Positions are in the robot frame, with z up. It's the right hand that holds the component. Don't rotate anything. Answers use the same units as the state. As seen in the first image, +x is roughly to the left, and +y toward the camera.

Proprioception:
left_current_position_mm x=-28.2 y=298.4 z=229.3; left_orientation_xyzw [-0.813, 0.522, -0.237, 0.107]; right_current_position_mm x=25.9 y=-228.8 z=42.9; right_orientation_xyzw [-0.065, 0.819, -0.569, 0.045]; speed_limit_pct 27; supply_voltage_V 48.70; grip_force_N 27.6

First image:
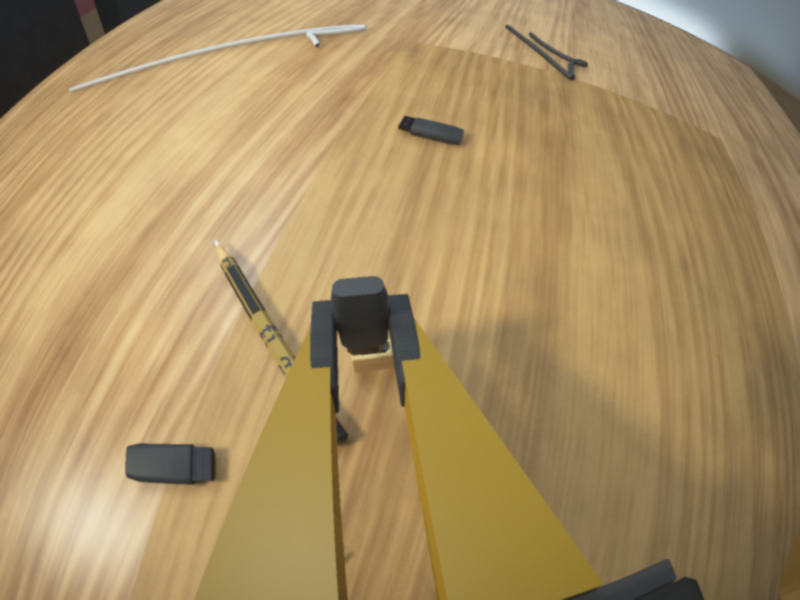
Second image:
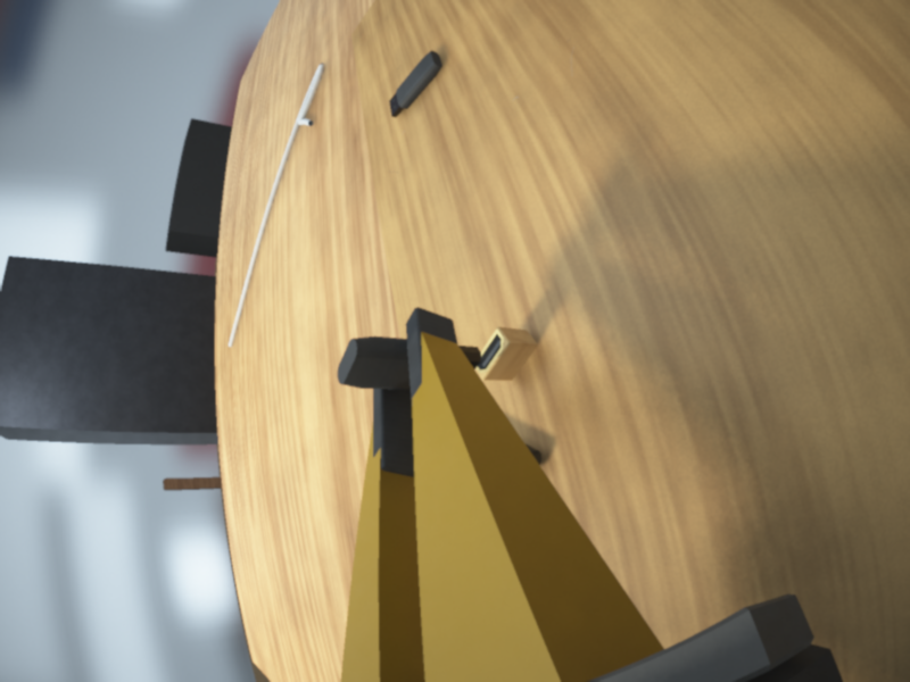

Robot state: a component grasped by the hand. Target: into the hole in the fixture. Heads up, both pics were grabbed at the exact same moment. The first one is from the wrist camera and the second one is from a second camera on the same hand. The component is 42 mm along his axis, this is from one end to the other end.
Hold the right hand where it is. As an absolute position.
x=25.9 y=-228.8 z=42.9
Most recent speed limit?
27%
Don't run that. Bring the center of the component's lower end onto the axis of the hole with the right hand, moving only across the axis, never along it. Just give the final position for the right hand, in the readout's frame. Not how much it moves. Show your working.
Now at x=25.9 y=-228.8 z=42.9
Move by x=-2.1 y=-4.3 z=0.0
x: 25.9 - 2.1 = 23.8
y: -228.8 - 4.3 = -233.1
z: 42.9 + 0.0 = 42.9
Answer: x=23.8 y=-233.1 z=42.9
